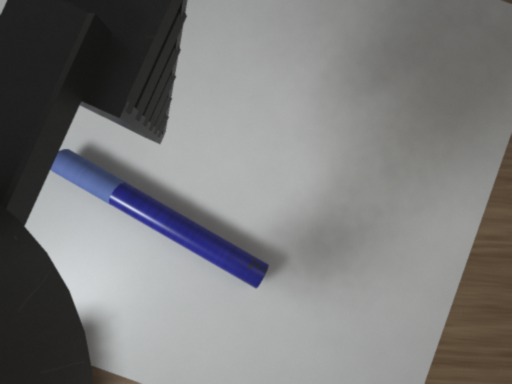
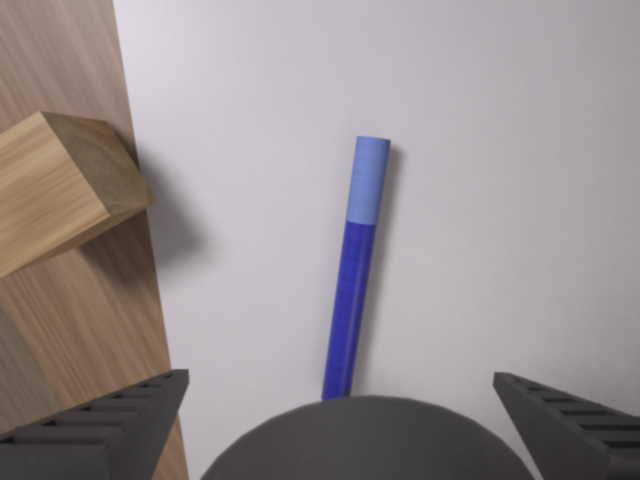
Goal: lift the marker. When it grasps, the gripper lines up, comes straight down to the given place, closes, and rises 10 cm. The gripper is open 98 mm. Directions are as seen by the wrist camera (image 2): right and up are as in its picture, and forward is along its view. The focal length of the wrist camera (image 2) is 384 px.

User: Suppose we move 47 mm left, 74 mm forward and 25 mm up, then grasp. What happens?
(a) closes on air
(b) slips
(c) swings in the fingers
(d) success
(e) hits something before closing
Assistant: e
